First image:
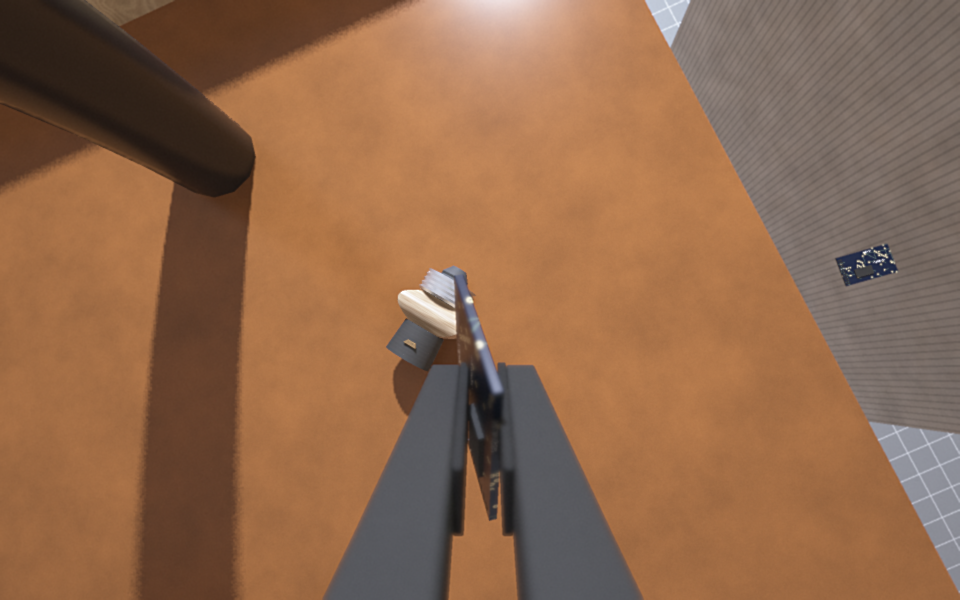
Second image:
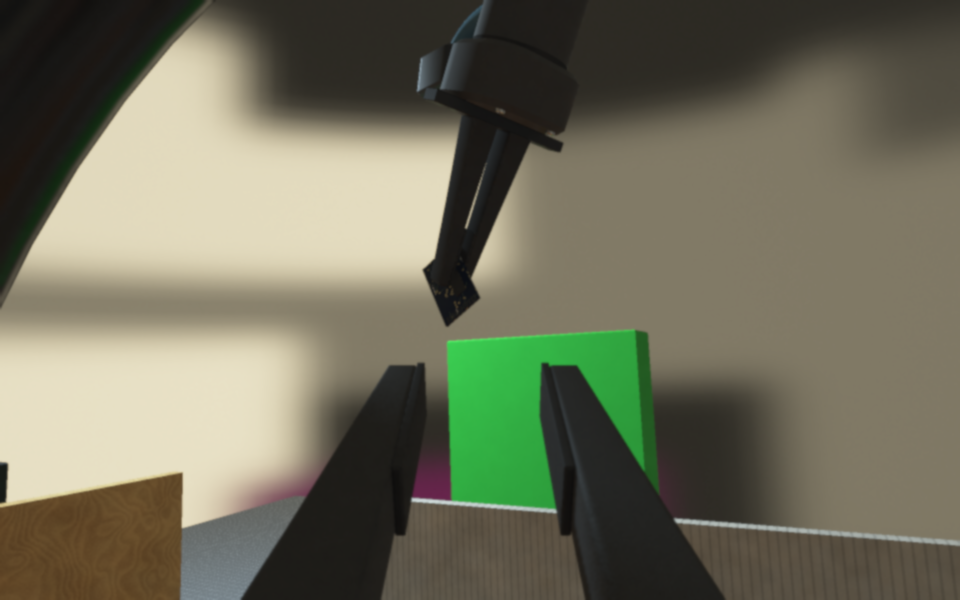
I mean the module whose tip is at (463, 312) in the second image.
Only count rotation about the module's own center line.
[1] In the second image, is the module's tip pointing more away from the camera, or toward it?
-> toward
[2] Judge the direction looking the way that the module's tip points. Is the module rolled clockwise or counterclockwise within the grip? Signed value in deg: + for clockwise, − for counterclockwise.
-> -15
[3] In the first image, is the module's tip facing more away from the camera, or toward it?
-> away
